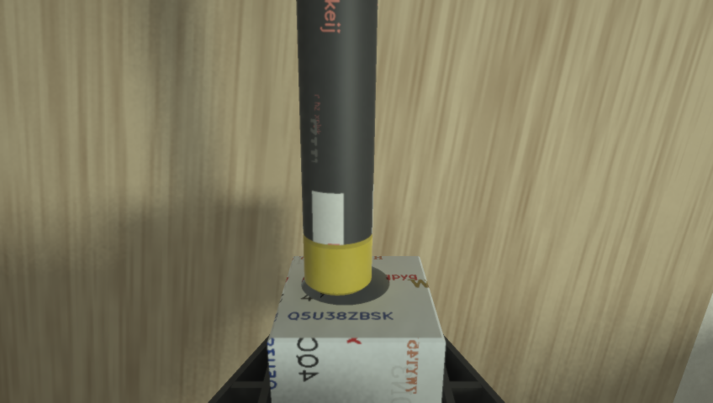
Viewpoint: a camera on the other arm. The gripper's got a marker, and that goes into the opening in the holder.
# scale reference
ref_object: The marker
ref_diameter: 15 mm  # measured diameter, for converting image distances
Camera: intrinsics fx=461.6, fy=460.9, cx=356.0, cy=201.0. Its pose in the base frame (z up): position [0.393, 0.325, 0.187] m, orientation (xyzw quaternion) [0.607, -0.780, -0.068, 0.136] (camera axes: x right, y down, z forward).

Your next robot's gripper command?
It's lined up and straight, so slide it straight in.

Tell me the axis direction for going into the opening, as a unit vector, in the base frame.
[-0.97, 0.22, -0.05]

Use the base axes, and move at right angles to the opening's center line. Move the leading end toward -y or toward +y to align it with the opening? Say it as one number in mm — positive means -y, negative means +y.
2

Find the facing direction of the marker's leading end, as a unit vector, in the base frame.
[-0.97, 0.23, -0.05]

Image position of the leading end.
[338, 280]

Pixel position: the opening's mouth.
[345, 281]

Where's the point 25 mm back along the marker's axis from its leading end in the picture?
[337, 172]

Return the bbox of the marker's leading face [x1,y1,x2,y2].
[309, 267, 366, 295]

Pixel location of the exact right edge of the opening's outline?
[389, 281]

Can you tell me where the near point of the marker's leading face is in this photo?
[337, 295]

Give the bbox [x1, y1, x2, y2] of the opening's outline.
[301, 262, 389, 305]

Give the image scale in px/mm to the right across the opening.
4.5

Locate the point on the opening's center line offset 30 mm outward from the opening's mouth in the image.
[344, 150]

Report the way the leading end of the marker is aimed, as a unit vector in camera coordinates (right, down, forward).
[-0.01, 0.95, 0.32]

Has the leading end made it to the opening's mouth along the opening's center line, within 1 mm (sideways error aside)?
yes

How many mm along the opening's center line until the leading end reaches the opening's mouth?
0 mm

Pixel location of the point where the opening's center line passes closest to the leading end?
[345, 281]

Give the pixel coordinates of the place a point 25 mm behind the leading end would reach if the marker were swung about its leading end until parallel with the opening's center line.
[336, 172]

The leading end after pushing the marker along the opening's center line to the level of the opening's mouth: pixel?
[338, 281]
